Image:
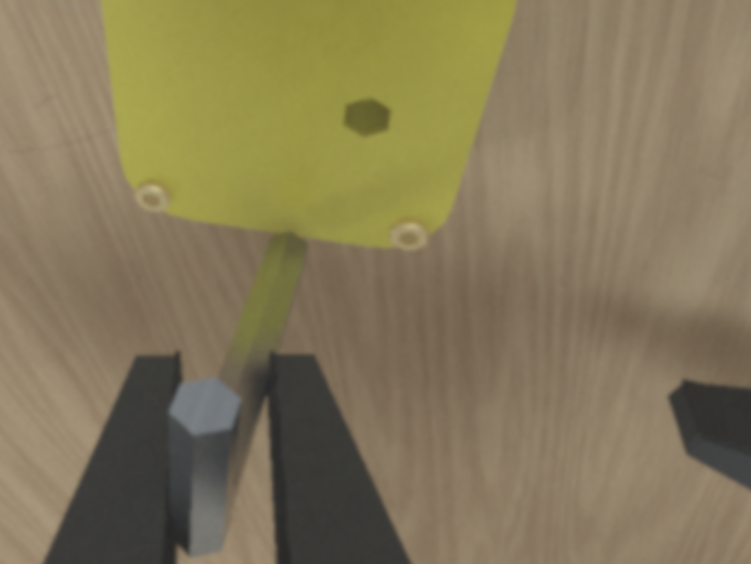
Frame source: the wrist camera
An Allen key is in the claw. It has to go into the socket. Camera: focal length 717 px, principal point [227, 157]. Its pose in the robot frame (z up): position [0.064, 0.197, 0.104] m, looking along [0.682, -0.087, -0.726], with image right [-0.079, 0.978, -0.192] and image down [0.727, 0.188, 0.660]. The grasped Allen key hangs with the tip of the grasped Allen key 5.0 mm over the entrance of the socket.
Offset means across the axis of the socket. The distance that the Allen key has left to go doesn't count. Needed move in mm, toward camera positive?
24.8 mm
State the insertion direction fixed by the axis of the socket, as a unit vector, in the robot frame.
[0.00, 0.00, -1.00]
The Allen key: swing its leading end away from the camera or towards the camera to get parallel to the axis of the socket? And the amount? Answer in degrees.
towards, 11.1°
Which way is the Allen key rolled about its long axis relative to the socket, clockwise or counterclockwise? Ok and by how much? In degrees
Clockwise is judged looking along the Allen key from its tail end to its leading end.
counterclockwise, 0.6°
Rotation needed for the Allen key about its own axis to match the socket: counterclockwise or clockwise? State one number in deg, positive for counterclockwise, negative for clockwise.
-0.6
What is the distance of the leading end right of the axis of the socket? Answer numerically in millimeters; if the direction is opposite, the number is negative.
-9.2
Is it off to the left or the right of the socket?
left
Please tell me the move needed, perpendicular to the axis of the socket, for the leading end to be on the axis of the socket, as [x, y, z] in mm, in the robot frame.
[-25.5, 7.2, 0.0]
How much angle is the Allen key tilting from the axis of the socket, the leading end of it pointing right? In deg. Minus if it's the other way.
5.0
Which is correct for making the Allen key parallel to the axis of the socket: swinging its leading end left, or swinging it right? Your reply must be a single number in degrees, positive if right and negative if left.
-5.0
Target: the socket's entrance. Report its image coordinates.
[367, 117]
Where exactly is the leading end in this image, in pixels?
[289, 246]
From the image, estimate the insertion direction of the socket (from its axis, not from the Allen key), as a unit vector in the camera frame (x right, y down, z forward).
[0.19, -0.66, 0.73]
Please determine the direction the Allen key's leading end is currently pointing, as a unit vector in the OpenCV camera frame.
[0.27, -0.49, 0.83]
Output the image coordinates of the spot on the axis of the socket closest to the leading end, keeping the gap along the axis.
[365, 140]
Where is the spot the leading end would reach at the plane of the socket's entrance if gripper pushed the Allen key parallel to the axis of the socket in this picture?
[293, 224]
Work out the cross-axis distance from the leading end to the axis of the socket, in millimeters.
26.5 mm
